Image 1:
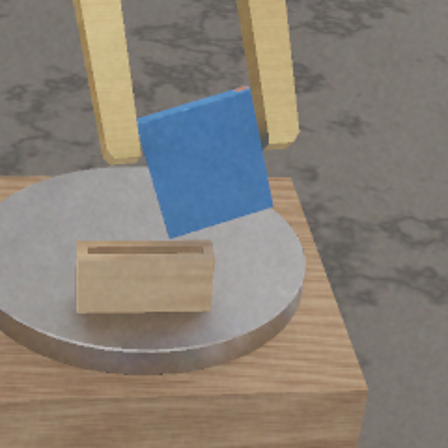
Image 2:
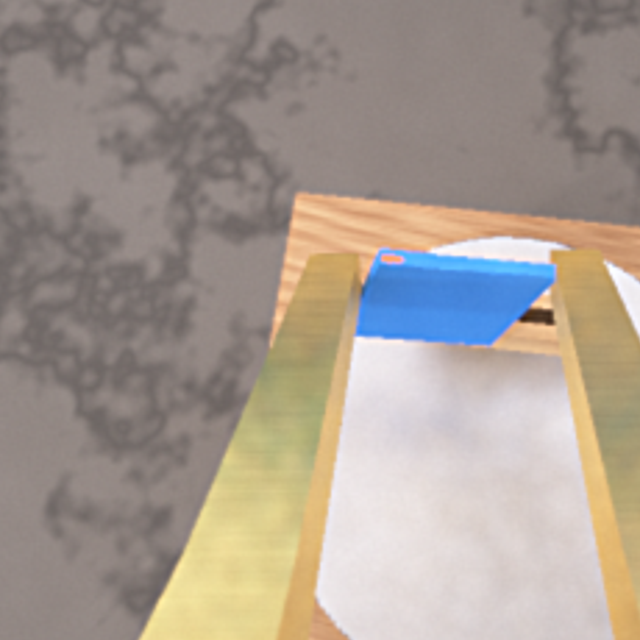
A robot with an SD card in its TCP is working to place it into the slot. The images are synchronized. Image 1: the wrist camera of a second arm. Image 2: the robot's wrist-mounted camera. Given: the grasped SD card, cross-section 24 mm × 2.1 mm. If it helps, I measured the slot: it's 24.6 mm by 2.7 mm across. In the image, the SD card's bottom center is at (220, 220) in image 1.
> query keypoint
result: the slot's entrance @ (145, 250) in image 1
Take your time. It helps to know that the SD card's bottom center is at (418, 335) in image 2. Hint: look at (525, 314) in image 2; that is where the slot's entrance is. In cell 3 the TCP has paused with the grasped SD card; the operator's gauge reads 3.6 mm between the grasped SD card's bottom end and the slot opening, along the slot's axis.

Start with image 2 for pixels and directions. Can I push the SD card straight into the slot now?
Not yet. Swing the SD card's back end 17 degrees to the left and 6 degrees toward the bottom of the picture, pivoting on its bottom. Turn it 7 degrees clockwise, as seen from its back end. Move the SD card 17 mm to the right and 4 mm toward the top of the picture. Then push it straight in.
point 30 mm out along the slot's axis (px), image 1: (151, 125)
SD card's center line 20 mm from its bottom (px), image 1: (203, 150)
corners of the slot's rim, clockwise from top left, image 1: (87, 246), (201, 246), (203, 253), (88, 254)
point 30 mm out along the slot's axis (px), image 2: (532, 268)
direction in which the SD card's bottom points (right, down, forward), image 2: [-0.24, 0.37, 0.90]
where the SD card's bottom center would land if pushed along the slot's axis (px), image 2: (420, 339)
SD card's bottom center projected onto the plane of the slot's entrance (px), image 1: (219, 234)
